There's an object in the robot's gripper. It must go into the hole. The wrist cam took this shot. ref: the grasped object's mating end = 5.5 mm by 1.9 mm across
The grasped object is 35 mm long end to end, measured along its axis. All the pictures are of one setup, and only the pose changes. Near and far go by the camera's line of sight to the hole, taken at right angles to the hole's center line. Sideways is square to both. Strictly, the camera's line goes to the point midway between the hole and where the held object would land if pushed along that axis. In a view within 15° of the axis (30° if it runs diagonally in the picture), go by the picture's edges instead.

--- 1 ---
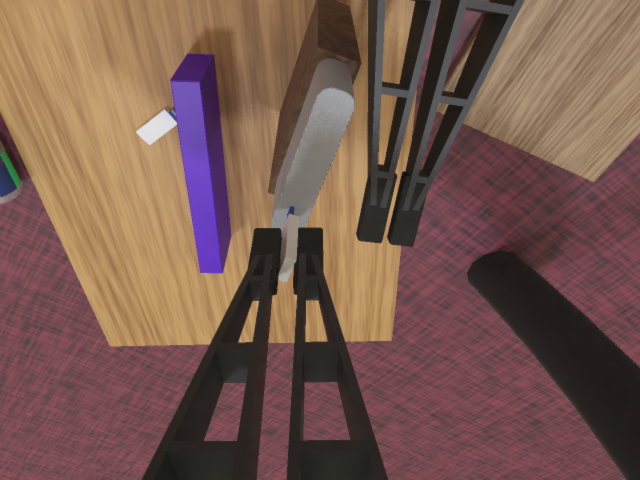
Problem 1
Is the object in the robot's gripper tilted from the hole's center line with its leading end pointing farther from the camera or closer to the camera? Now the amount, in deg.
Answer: 0 deg
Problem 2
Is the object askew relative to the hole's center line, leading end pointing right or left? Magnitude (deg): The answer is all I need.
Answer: 0 deg
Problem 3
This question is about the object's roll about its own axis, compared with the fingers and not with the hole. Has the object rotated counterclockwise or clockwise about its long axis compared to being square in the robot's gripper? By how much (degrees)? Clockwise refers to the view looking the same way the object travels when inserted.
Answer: clockwise, 20 deg

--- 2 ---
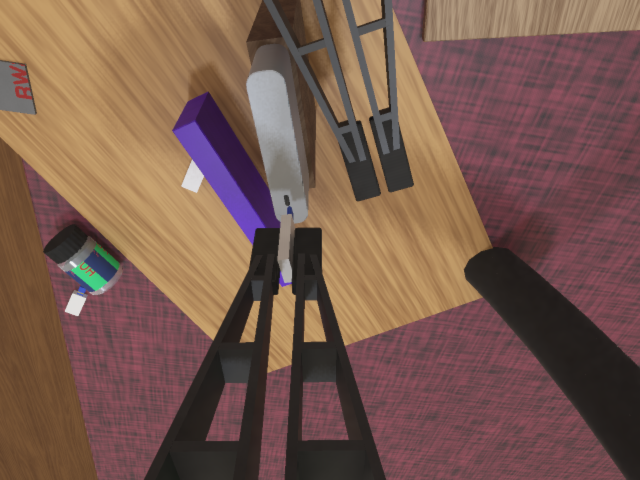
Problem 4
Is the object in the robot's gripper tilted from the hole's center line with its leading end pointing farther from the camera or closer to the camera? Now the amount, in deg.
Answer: closer, 2 deg
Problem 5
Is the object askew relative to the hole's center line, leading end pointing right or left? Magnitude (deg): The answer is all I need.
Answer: 0 deg
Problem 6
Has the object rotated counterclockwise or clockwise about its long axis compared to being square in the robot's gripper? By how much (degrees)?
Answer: counterclockwise, 10 deg

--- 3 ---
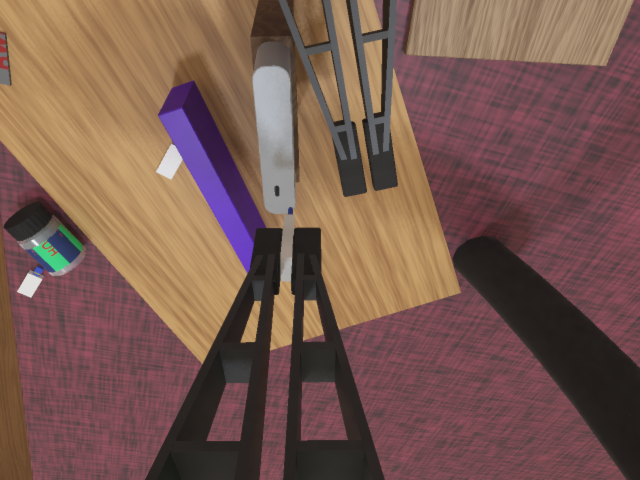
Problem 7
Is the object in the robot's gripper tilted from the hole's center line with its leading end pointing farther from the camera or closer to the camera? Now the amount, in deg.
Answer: 0 deg
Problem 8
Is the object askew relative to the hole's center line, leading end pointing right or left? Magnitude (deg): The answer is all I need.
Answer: right, 3 deg
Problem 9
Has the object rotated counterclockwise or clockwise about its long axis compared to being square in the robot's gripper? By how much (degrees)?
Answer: clockwise, 2 deg

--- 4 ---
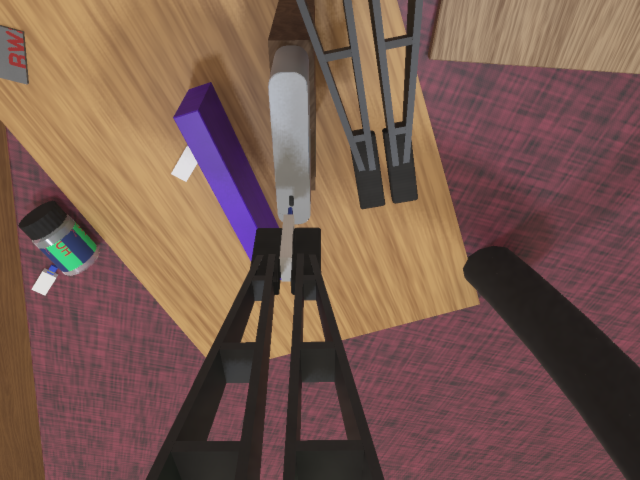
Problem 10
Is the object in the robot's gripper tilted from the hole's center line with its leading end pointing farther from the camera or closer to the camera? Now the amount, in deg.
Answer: 0 deg
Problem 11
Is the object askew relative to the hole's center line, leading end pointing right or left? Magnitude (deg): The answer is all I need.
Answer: 0 deg
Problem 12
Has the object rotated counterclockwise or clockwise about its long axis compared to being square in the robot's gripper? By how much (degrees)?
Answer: 0 deg

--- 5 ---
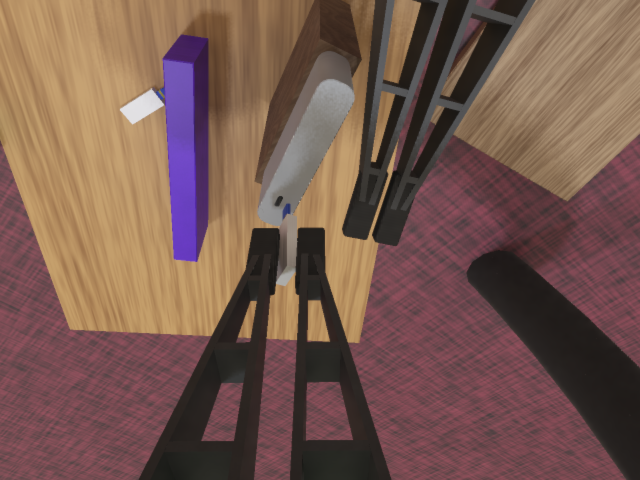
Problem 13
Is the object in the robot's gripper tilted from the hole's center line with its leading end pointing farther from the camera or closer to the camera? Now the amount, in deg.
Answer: closer, 9 deg
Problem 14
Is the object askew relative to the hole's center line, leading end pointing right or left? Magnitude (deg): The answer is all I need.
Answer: left, 3 deg
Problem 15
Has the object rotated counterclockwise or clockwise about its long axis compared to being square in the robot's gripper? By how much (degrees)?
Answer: clockwise, 26 deg

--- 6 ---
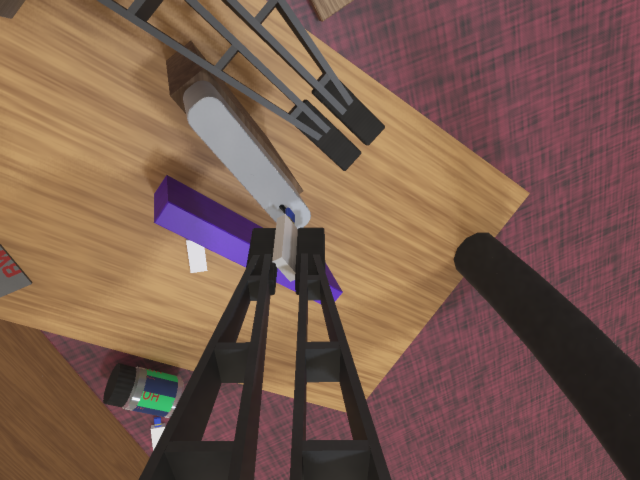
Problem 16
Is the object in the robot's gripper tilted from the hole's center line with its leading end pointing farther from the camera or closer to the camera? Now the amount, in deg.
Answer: closer, 2 deg
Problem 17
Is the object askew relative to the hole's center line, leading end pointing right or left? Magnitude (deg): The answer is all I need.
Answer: right, 19 deg
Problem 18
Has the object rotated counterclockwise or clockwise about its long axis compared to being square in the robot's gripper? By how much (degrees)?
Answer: counterclockwise, 31 deg

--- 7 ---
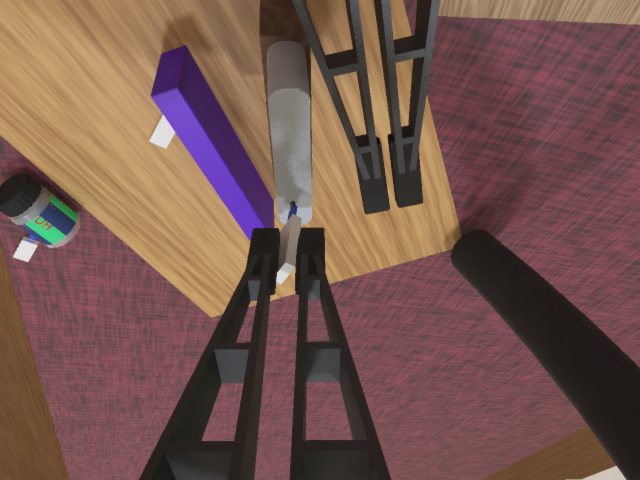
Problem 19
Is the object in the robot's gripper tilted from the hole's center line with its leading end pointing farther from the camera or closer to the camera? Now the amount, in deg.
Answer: farther, 6 deg
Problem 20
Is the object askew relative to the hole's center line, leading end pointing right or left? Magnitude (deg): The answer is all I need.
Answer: right, 8 deg
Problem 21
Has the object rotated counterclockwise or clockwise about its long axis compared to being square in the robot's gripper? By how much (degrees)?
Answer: clockwise, 30 deg

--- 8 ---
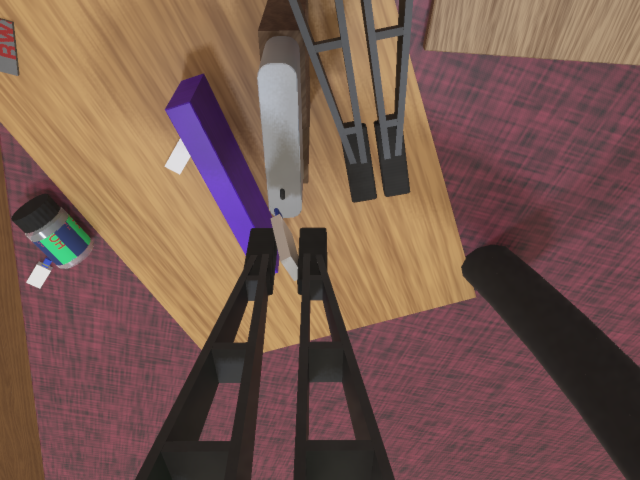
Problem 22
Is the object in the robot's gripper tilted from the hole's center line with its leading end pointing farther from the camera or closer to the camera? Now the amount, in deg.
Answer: farther, 2 deg
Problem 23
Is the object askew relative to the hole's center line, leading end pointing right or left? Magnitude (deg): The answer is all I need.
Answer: left, 12 deg
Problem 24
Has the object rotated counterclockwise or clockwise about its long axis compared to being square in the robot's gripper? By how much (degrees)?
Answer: counterclockwise, 23 deg
